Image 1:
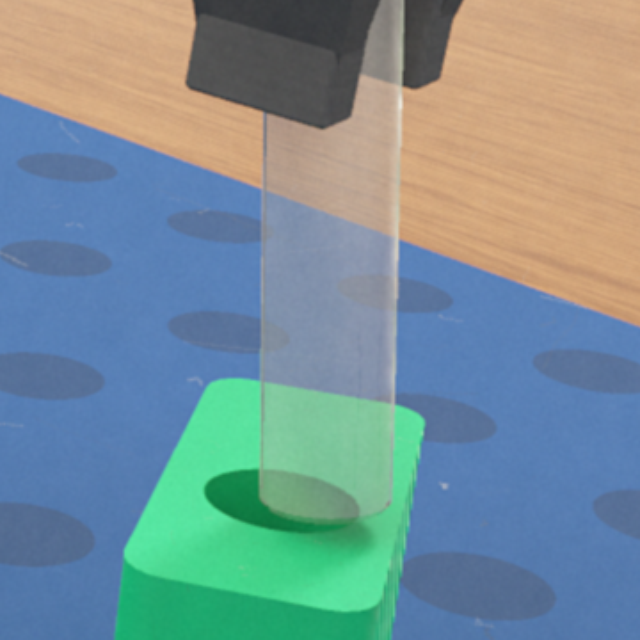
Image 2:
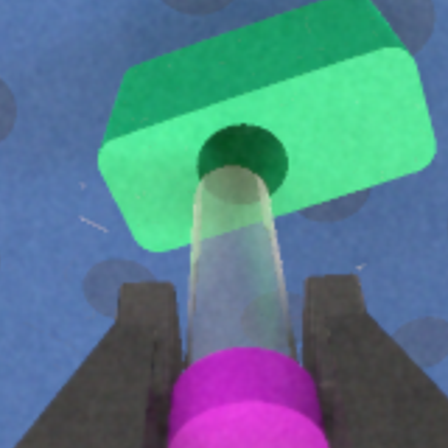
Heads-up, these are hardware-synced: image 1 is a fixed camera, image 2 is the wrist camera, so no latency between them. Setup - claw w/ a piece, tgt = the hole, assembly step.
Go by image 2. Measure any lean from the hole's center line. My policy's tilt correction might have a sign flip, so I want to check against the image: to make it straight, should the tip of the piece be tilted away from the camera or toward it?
The tip should be tilted toward the camera.

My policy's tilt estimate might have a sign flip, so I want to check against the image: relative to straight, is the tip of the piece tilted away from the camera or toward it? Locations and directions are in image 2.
The tip is tilted away from the camera.

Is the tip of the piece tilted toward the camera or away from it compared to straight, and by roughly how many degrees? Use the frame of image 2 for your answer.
Away from the camera, 8°

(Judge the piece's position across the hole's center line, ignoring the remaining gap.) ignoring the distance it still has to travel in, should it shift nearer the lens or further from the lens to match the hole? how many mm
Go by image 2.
nearer the lens, 7.2 mm

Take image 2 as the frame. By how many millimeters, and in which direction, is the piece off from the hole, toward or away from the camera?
7.2 mm away from the camera

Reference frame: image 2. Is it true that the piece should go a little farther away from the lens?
No

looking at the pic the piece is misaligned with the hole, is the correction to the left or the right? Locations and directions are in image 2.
to the right

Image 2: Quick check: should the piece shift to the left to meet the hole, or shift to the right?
It should shift to the right.

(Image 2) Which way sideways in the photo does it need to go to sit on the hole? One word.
right
